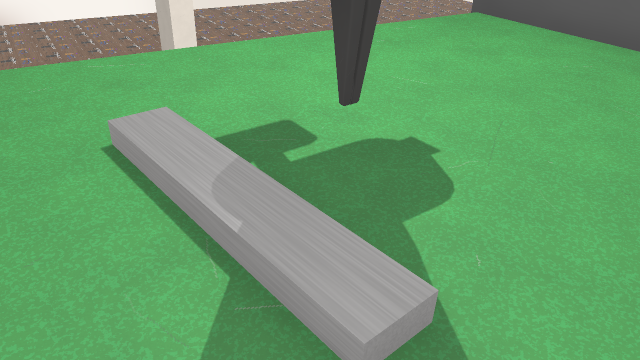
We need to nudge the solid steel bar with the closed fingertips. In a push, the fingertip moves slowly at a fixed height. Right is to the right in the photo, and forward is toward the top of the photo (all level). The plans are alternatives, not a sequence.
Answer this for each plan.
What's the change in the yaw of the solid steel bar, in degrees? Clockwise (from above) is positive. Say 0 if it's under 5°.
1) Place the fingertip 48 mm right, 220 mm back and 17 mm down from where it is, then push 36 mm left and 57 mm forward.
0
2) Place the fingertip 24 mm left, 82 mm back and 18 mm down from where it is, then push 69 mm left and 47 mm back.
29
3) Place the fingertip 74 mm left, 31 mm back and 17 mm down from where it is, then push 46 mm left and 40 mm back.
-21
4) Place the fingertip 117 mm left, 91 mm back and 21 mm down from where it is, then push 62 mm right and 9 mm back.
0
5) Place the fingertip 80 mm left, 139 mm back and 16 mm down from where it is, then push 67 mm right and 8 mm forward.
-19
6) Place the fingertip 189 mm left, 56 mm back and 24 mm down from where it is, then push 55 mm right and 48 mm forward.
13
